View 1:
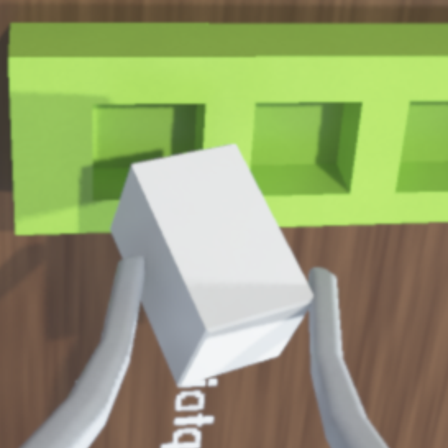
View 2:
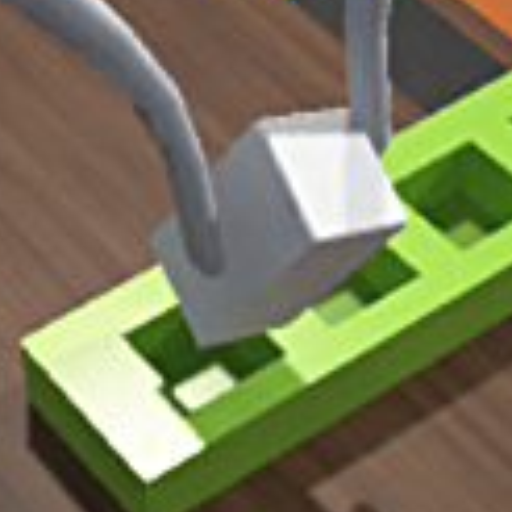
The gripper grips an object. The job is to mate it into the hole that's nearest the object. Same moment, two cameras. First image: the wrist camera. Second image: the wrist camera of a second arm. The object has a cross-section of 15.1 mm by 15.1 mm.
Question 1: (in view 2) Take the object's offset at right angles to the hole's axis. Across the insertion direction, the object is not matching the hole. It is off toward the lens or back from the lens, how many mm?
Back from the lens, 1.6 mm.
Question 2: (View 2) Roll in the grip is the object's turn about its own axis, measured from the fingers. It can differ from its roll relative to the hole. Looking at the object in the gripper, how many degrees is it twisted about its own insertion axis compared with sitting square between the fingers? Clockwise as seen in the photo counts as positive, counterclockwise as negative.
15°
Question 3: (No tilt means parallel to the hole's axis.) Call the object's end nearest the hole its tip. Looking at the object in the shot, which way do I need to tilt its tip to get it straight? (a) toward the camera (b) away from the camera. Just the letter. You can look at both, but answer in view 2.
a
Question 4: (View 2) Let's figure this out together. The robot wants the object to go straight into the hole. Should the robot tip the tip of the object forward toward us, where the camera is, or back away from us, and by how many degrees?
Forward toward us, 10 degrees.
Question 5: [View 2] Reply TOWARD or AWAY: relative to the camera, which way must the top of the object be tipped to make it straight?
AWAY
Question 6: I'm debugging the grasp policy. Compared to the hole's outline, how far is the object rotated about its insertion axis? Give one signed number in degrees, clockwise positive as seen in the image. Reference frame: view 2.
5°
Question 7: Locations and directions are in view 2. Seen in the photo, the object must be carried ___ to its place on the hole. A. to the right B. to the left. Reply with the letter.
B
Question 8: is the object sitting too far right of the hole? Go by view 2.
yes
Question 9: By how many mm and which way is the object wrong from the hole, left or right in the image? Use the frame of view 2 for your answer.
1.7 mm right
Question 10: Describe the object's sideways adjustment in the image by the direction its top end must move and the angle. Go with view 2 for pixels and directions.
Left, 30°
